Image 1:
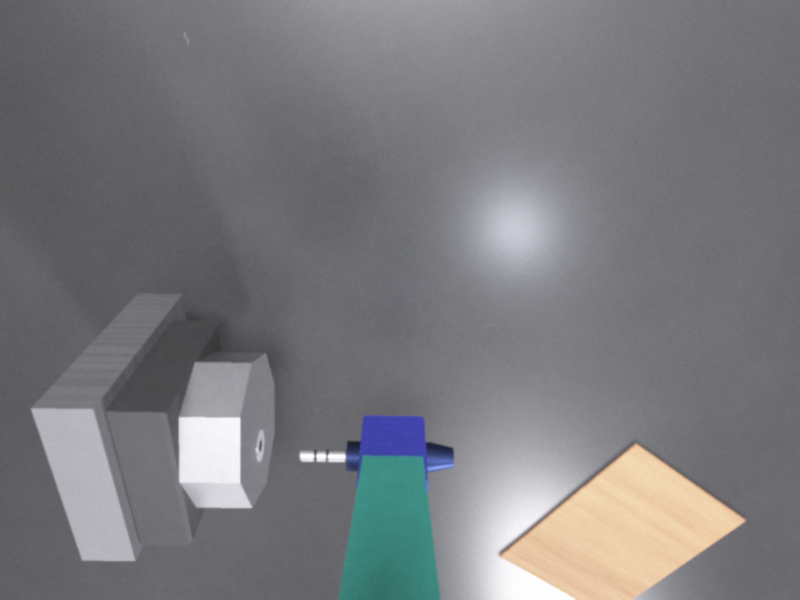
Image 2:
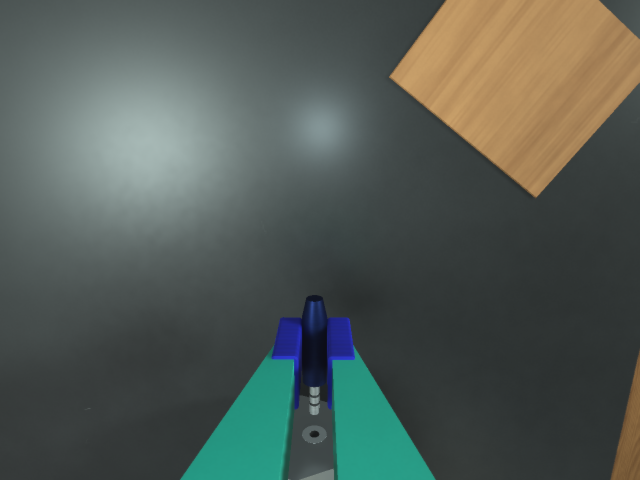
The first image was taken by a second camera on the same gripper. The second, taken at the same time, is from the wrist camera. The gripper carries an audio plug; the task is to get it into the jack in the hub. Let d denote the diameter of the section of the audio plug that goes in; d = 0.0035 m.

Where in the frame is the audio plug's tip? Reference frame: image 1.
(300, 455)
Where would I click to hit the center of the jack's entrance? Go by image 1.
(260, 445)
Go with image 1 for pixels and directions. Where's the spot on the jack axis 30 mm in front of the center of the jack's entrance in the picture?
(359, 446)
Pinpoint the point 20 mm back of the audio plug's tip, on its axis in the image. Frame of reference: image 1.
(367, 456)
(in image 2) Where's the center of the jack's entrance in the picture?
(314, 434)
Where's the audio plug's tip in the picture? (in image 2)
(314, 413)
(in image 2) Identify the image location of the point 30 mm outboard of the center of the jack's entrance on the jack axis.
(314, 365)
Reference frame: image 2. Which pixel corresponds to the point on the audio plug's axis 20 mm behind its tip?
(314, 365)
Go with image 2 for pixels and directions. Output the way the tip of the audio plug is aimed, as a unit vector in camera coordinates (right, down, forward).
[0.00, 0.97, 0.26]
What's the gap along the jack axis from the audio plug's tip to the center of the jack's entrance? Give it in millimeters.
13 mm
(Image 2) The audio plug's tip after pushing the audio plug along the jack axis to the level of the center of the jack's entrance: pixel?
(314, 441)
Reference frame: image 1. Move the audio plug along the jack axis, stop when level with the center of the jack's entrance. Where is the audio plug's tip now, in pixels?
(257, 454)
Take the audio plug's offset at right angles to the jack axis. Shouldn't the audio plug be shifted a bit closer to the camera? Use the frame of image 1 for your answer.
No
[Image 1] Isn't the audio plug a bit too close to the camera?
Yes
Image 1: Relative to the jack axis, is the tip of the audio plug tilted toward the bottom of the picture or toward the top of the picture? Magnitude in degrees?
0°
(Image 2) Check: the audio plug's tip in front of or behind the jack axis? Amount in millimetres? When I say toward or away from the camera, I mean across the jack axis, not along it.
4 mm in front
